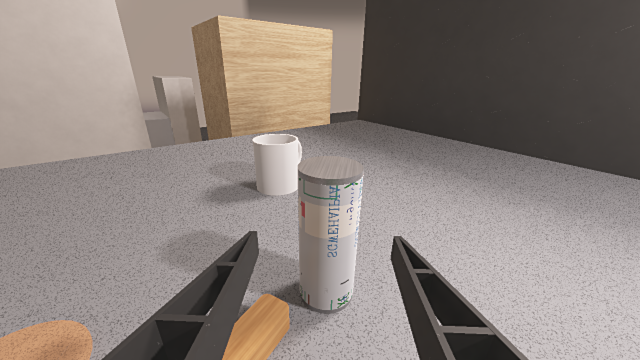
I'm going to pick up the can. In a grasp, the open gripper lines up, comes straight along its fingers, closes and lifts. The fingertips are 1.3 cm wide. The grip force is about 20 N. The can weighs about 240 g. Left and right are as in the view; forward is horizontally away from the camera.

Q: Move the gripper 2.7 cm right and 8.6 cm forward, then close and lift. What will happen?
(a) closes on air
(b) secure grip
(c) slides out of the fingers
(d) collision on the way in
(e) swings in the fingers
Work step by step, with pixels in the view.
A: Open fingertips: (315, 176) and (398, 178)
Their height above the table: 12.7 cm
Way in: a finger hits the can at (314, 193).
Answer: d

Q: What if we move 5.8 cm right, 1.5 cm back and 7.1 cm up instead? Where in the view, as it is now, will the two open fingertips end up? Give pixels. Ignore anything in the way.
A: (408, 96) and (610, 100)

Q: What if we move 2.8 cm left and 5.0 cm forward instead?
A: (232, 195) and (330, 198)

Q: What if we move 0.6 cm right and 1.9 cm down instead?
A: (273, 273) and (399, 277)

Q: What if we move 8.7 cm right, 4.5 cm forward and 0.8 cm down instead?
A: (405, 212) and (505, 215)

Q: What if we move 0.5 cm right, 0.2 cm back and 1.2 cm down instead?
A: (270, 265) and (400, 270)

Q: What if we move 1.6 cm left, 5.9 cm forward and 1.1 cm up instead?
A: (251, 175) and (347, 177)

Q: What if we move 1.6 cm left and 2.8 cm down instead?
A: (232, 284) and (355, 289)
